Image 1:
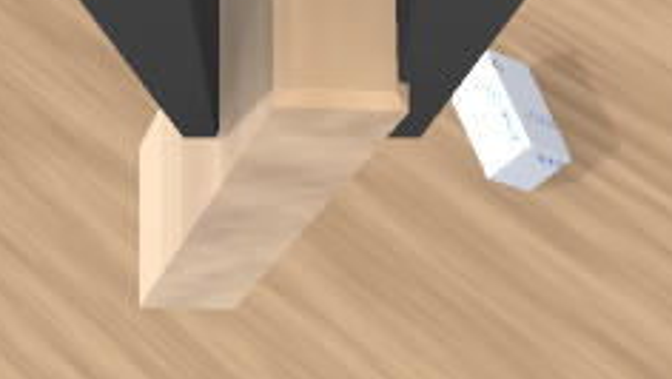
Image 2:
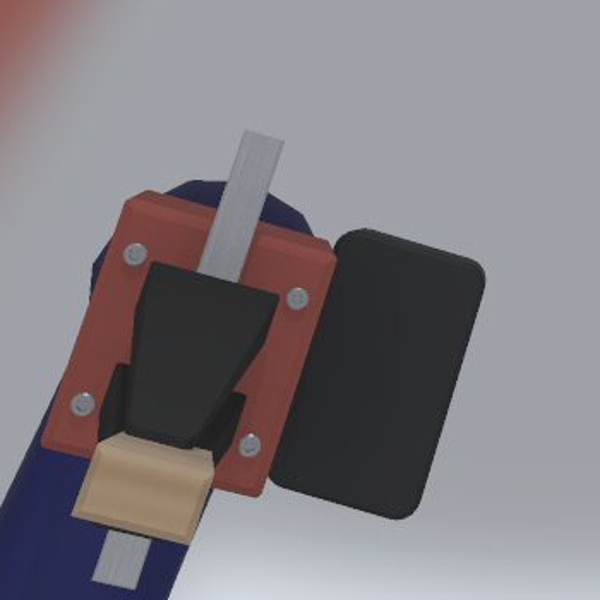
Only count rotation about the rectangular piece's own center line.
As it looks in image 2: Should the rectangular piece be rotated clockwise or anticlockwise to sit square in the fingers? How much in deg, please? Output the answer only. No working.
anticlockwise, 1°
